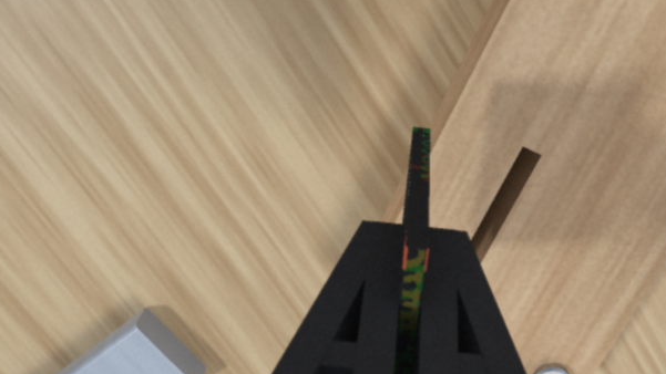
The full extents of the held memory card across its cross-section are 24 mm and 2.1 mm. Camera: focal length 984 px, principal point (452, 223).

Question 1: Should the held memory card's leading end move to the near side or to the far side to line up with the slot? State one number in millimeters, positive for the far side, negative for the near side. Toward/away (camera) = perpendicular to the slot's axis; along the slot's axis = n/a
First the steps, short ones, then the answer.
Leading end at (411, 218), slot at (491, 224)
Gap along the axis ≈ 17.1 mm
Pushed straight in, it lands at (413, 171)
Its miss has a component of 57.9 px to the near side
Scale that way ≈ 6.58 px/mm
Offset = 57.9 / 6.58 = 8.8 mm
So: 8.8

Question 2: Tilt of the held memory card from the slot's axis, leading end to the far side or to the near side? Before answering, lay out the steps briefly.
Leading end at (411, 218)
30 mm back along its center line: (404, 349)
If it were straight, that would be at (405, 339)
The difference has a component of 10.1 px to the far side
At about 9.12 px/mm, that's 10.1 / 9.12 = 1.1 mm
Its rear end leans asin(1.1 / 30) = 2° that way, so its leading end points to the near side
So: near side

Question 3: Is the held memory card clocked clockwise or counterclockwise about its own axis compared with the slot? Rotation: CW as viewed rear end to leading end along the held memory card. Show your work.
Across its leading end, its midline runs from (402, 217) to (419, 219)
Matched to the slot, that would run from (403, 214) to (418, 221)
So it's rolled about 19° counterclockwise
So: counterclockwise

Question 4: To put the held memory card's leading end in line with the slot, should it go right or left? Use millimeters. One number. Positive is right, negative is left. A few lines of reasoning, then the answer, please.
Leading end at (411, 218), slot at (491, 224)
Gap along the axis ≈ 17.1 mm
Pushed straight in, it lands at (413, 171)
Its miss has a component of 74.7 px left
Scale that way ≈ 7.08 px/mm
Offset = 74.7 / 7.08 = 10.6 mm
So: 10.6

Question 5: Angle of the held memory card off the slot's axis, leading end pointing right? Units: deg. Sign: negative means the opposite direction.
0

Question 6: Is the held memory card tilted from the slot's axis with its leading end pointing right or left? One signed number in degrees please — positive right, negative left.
0

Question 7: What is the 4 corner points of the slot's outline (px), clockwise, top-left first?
(522, 146), (541, 155), (461, 298), (443, 290)

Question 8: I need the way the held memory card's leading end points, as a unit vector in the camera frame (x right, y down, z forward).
[-0.02, -0.42, 0.91]

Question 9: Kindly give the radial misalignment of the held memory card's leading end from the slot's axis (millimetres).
13.7 mm
